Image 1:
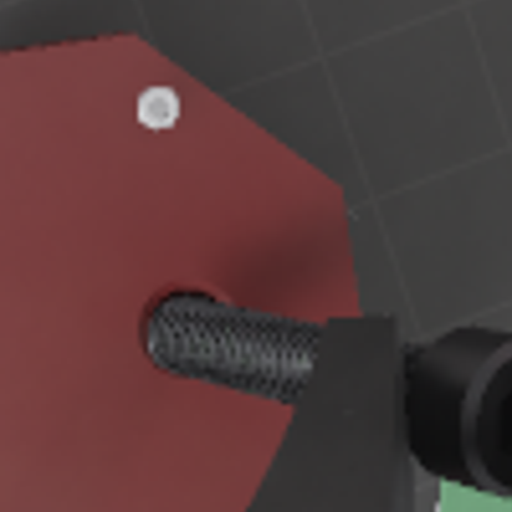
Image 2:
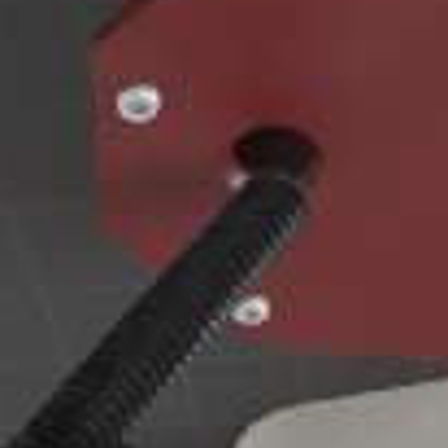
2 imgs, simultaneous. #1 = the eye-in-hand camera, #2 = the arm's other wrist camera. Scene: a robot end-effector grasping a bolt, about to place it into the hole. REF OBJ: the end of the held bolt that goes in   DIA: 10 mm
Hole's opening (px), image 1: [189, 329]
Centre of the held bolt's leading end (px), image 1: [179, 333]
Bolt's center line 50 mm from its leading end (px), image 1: [435, 396]
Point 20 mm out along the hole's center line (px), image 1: [202, 361]
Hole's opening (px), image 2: [270, 163]
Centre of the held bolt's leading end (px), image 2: [279, 198]
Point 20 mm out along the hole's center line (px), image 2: [256, 284]
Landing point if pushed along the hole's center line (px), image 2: [283, 167]
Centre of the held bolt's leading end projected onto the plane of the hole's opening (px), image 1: [176, 326]
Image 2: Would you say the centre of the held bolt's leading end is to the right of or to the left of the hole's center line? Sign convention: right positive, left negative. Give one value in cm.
0.16
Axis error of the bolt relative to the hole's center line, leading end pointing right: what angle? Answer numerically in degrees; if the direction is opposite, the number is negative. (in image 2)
27.0
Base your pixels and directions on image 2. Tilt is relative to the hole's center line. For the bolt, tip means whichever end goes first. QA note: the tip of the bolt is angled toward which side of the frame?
Right
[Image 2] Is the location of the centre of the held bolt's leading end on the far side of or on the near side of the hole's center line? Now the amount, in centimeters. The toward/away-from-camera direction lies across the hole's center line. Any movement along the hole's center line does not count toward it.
Far side, 0.07 cm
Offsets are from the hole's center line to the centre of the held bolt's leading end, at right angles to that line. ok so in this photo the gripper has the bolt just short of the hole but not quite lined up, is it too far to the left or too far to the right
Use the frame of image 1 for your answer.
too far to the left
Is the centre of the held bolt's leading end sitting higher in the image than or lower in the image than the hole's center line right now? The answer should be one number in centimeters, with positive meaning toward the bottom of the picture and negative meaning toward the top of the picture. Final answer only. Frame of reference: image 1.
-0.04
